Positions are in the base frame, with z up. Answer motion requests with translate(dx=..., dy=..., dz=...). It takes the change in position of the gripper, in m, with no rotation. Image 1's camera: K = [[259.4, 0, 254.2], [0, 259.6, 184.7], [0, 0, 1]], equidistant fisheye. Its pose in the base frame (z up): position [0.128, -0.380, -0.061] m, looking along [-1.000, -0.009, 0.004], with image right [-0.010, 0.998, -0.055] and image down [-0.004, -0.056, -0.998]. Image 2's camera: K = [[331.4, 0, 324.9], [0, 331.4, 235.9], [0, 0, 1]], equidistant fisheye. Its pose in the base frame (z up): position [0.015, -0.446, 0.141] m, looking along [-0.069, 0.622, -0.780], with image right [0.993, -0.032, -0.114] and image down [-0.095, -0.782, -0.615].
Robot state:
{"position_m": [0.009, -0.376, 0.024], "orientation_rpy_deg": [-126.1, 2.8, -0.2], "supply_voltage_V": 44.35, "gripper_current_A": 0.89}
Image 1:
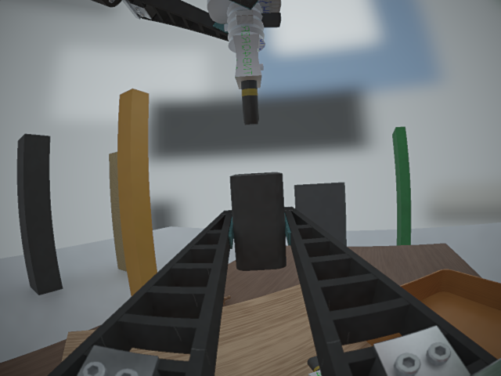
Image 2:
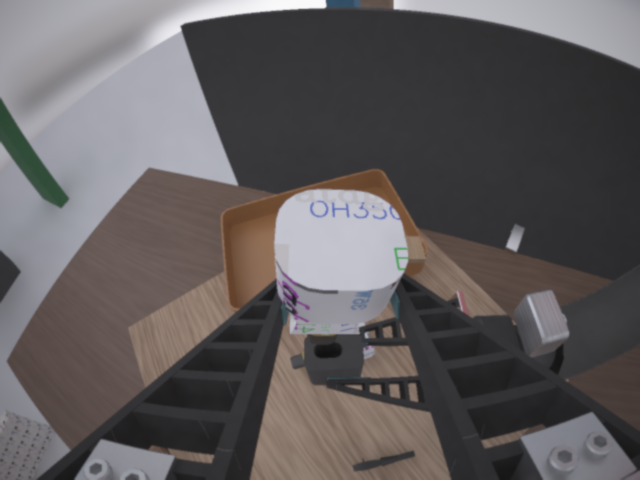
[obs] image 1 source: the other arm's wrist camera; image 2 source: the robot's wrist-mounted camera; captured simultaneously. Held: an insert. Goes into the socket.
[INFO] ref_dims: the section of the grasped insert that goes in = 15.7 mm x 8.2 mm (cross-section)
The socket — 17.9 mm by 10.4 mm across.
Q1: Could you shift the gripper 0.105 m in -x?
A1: translate(dx=-0.105, dy=0.000, dz=0.000)
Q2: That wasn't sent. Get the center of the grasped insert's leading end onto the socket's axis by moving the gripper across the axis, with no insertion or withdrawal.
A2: translate(dx=0.003, dy=0.002, dz=0.000)
